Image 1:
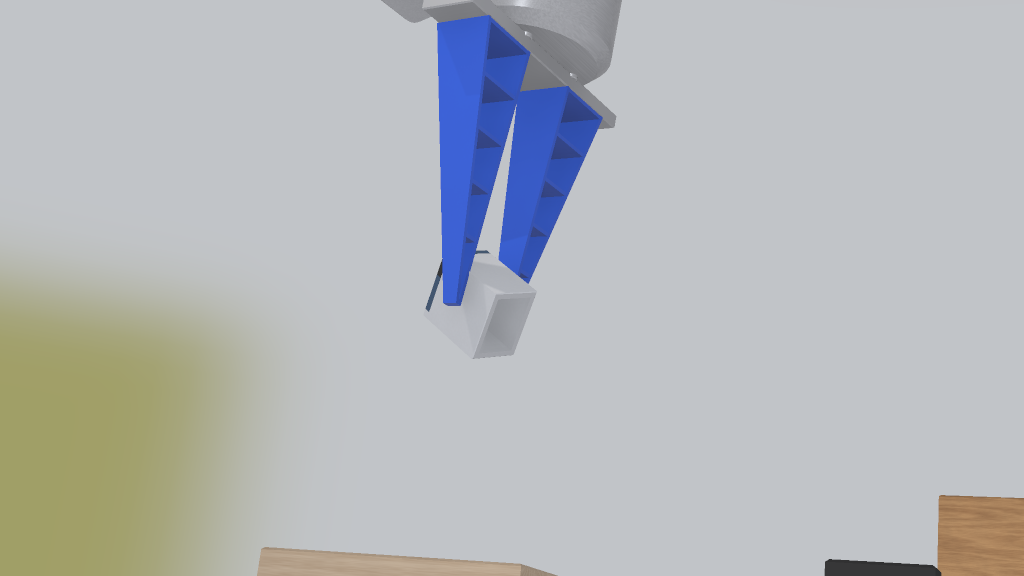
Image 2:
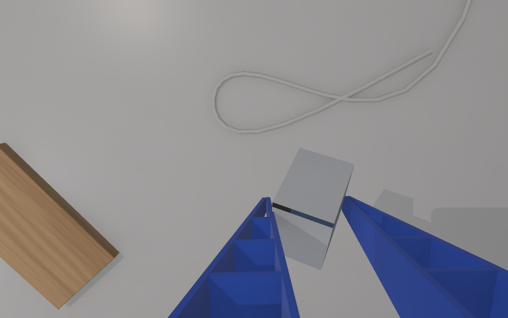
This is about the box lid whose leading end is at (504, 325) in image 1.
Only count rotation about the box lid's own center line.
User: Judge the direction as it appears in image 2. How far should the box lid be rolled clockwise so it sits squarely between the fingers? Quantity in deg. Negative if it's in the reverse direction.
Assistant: -25.2

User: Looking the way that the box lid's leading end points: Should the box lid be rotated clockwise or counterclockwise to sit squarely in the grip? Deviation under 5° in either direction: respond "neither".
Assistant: counterclockwise
